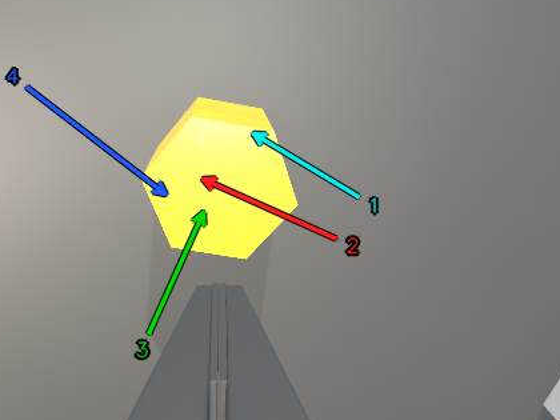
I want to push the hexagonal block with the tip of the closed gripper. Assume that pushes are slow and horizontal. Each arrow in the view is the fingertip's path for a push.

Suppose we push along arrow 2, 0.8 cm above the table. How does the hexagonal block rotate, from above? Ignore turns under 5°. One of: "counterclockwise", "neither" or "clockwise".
clockwise
